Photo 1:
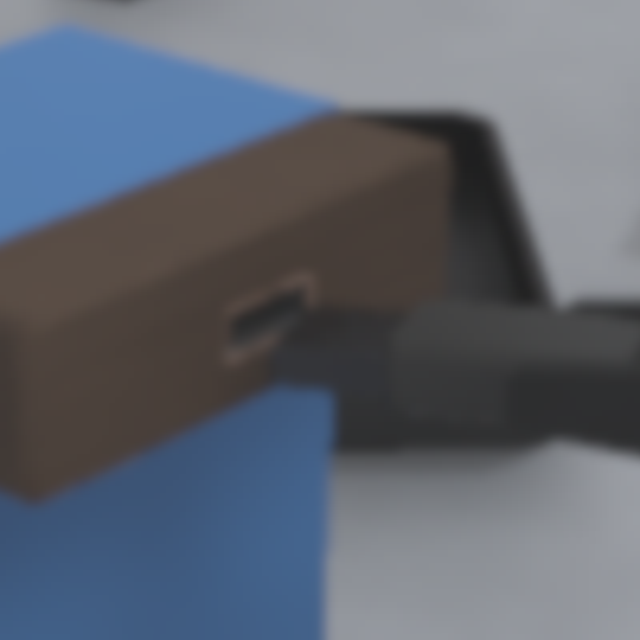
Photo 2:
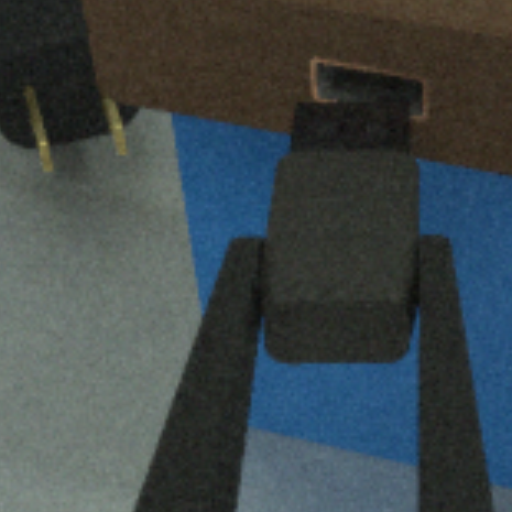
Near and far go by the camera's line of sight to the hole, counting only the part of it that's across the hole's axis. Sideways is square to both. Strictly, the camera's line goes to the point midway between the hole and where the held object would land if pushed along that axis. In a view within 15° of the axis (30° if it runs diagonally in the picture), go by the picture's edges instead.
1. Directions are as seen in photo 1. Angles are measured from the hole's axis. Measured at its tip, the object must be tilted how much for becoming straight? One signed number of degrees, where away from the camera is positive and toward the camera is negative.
+15°

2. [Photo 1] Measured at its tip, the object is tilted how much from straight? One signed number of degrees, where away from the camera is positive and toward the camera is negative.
-15°

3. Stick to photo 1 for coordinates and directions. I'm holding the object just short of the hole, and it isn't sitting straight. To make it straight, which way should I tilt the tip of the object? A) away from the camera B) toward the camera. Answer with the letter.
A

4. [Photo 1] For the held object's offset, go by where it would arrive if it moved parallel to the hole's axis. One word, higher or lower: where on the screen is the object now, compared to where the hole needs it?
lower

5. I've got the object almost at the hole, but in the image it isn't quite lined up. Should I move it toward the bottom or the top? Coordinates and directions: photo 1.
top

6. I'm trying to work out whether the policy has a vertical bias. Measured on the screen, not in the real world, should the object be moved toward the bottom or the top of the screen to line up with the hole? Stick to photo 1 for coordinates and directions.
Top

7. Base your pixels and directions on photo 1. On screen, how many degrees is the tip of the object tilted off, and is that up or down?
14°, down

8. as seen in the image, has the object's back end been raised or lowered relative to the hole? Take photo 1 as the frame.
it's been raised.
